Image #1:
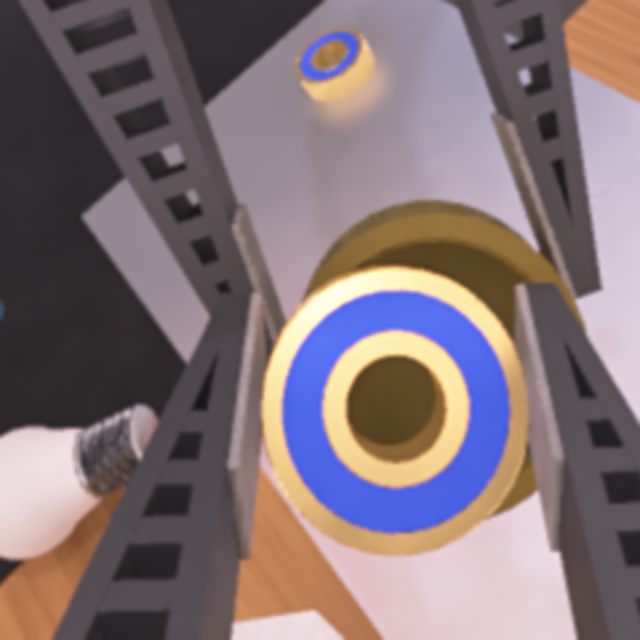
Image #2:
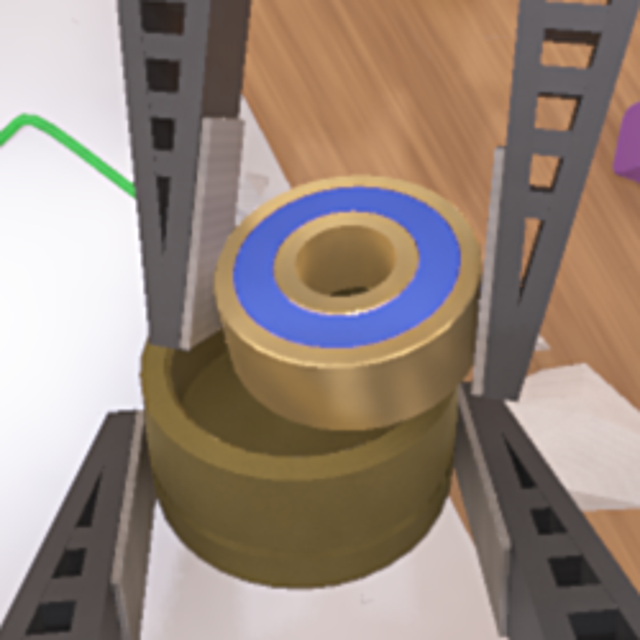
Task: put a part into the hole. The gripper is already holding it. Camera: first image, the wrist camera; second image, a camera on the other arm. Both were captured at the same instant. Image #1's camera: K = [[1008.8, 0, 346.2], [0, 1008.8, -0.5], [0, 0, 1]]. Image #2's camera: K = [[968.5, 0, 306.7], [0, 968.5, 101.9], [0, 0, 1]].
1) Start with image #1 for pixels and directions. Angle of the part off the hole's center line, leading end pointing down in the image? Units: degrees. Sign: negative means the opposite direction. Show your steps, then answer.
Leading end at (388, 394)
10 mm back along its center line: (394, 404)
If it were straight, that would be at (389, 414)
The difference has a component of 9.9 px up in the image
At about 7.09 px/mm, that's 9.9 / 7.09 = 1.4 mm
Its back end leans asin(1.4 / 10) = 8° that way, so its leading end points down in the image
Final answer: 8
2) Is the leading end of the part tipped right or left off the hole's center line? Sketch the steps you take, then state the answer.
Leading end at (388, 394)
10 mm back along its center line: (394, 404)
If it were straight, that would be at (389, 414)
The difference has a component of 5.1 px right
At about 6.86 px/mm, that's 5.1 / 6.86 = 0.7 mm
Its back end leans asin(0.7 / 10) = 4° that way, so its leading end points left
Final answer: Left
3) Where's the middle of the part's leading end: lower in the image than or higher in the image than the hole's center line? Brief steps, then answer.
Leading end at (388, 394), hole at (439, 367)
Gap along the axis ≈ 5.2 mm
Pushed straight in, it lands at (388, 385)
Its miss has a component of 18.3 px down in the image
Scale that way ≈ 6.41 px/mm
Offset = 18.3 / 6.41 = 2.9 mm
Final answer: Lower
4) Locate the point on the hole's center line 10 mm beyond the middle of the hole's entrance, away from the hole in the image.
(443, 385)
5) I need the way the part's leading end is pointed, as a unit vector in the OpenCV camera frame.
[-0.04, 0.24, 0.97]
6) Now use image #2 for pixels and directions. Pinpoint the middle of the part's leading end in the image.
(355, 322)
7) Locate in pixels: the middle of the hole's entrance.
(299, 351)
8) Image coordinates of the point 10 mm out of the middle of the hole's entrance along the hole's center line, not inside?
(297, 300)
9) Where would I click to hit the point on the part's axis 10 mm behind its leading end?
(347, 274)
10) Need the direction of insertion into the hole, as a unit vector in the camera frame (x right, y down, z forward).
[0.02, 0.88, 0.47]
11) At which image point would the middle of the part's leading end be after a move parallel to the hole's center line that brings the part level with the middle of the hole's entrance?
(355, 348)
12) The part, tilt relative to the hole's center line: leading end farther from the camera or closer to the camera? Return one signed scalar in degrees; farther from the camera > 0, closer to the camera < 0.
7
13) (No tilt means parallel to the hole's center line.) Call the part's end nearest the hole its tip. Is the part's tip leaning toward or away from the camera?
It's leaning away from the camera.
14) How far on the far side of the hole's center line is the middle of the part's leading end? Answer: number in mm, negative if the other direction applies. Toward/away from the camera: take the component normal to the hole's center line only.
0.5
